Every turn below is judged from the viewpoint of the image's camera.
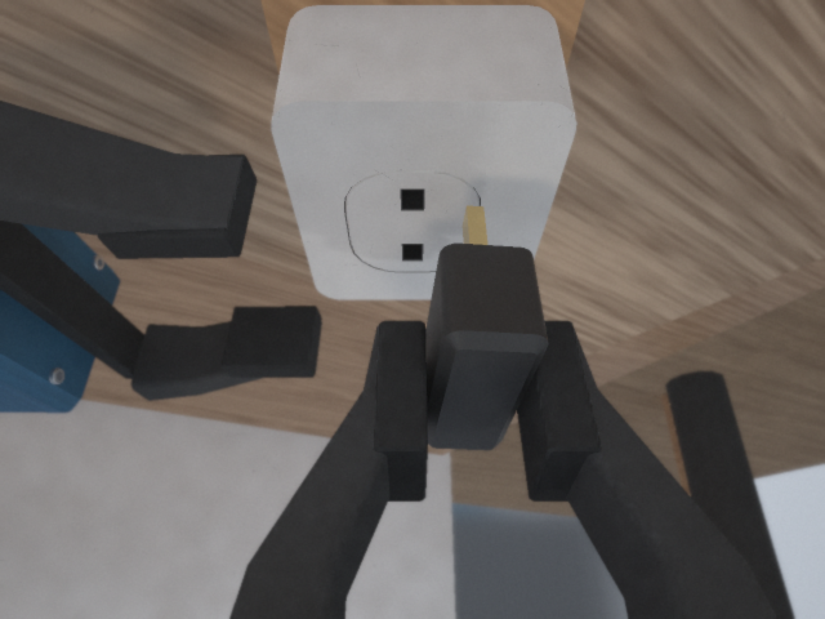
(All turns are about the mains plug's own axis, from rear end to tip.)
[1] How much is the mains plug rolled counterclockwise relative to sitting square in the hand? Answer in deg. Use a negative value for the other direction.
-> -5
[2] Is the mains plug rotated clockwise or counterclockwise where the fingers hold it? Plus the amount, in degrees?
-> clockwise, 5 degrees
